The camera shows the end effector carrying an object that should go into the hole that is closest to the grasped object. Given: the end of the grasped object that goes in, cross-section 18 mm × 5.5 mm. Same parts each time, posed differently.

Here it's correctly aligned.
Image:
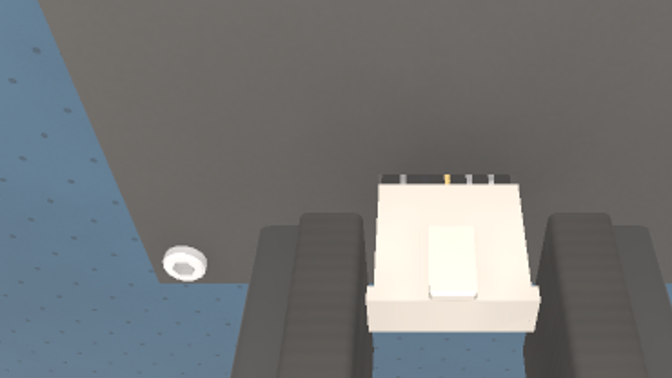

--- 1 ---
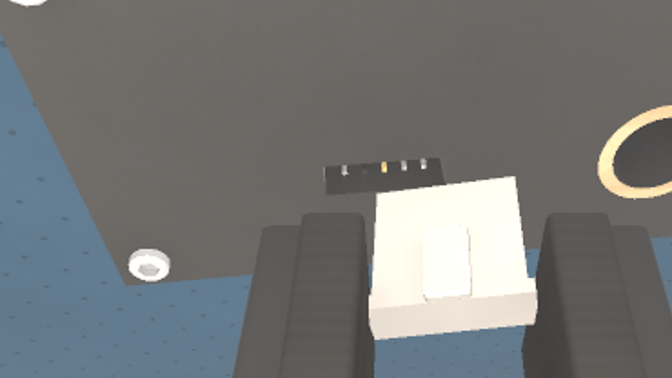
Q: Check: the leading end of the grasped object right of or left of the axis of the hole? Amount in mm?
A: Right, 8.1 mm
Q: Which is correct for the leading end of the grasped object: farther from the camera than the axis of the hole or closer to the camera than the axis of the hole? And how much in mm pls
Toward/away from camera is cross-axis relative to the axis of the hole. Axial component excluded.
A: Closer, 5.7 mm
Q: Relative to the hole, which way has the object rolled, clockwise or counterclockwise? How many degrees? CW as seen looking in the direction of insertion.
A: Counterclockwise, 10 deg
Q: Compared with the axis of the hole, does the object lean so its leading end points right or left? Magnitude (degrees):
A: Right, 7 deg
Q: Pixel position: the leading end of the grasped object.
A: (447, 198)
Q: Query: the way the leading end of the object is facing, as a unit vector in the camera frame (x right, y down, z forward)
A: [0.00, -0.76, 0.65]

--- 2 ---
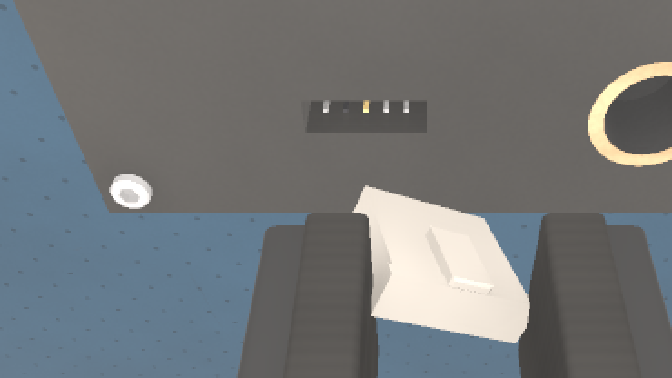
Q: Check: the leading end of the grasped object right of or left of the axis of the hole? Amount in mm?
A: Right, 8.0 mm
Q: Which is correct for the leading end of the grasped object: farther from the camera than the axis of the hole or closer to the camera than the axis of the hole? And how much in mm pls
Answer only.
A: Farther, 3.2 mm
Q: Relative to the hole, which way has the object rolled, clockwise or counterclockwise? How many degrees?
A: Clockwise, 26 deg
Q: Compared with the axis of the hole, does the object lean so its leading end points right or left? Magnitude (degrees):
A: Left, 13 deg
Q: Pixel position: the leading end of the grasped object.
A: (417, 218)
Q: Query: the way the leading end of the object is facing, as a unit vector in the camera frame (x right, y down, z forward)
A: [-0.24, -0.60, 0.77]

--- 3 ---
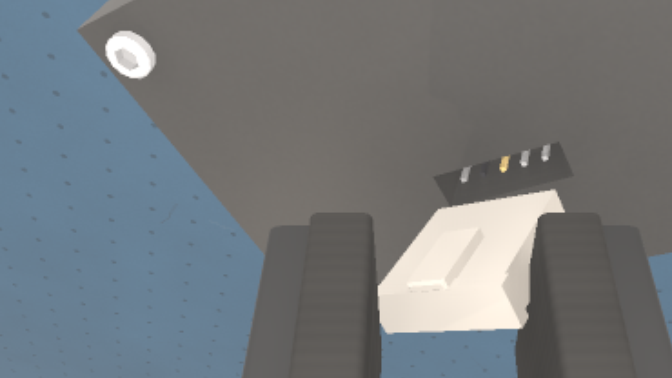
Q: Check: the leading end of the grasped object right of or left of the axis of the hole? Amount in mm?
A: Right, 1.2 mm
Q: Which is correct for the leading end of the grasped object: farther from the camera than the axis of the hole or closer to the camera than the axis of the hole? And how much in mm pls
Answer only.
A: Farther, 2.7 mm
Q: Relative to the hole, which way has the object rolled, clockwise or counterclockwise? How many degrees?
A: Counterclockwise, 2 deg
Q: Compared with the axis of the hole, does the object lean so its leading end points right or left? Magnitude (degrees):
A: Right, 15 deg
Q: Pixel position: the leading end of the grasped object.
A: (502, 215)
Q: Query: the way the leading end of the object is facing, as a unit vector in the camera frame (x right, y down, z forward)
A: [0.45, -0.61, 0.65]

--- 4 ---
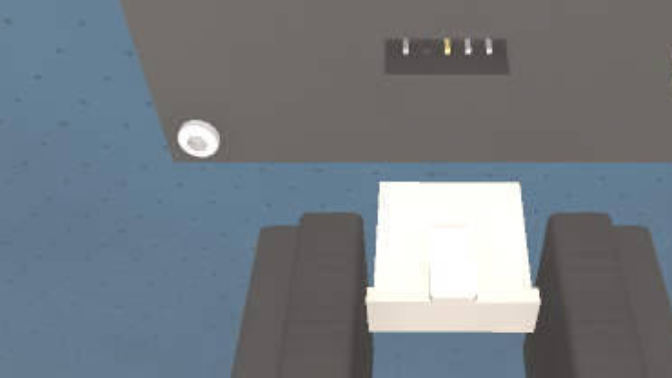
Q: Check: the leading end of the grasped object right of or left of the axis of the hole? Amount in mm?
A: Left, 0.6 mm
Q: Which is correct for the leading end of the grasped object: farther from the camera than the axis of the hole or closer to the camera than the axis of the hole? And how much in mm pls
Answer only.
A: Farther, 7.8 mm
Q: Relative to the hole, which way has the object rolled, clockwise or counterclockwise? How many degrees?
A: 0 deg
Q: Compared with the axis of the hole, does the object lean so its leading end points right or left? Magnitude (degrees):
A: 0 deg
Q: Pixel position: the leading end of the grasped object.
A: (448, 195)
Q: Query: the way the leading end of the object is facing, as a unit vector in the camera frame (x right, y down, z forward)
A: [0.01, -0.78, 0.62]

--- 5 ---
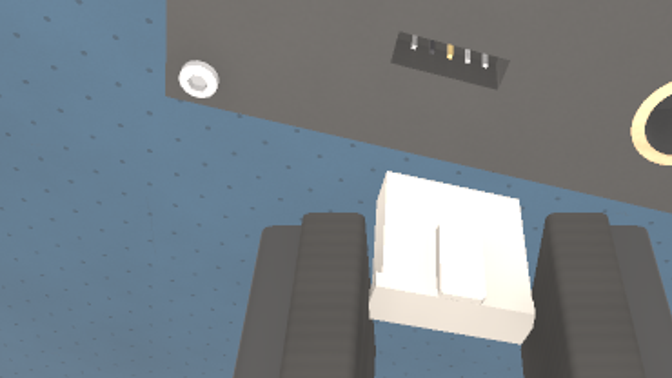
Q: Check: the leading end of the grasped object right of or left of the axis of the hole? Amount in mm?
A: Left, 0.5 mm
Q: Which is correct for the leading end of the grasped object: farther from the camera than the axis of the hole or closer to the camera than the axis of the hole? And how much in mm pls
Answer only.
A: Farther, 1.7 mm
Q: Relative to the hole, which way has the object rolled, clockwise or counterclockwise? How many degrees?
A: Clockwise, 1 deg
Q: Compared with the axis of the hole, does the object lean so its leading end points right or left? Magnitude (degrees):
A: Left, 1 deg
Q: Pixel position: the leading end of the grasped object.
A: (447, 198)
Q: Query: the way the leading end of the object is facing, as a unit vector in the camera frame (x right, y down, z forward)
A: [0.00, -0.76, 0.65]

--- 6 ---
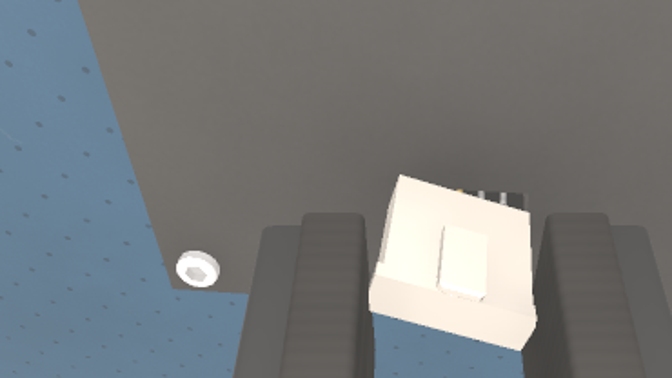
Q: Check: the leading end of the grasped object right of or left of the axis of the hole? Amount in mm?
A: Right, 0.1 mm
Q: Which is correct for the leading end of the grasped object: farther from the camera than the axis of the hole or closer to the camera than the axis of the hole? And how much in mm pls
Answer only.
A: 0.0 mm
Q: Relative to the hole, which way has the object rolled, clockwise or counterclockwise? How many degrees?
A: Clockwise, 16 deg
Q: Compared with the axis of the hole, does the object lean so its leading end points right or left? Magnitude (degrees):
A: 0 deg
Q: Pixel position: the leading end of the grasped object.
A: (458, 207)
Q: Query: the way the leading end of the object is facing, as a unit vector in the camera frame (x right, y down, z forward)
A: [0.09, -0.69, 0.72]
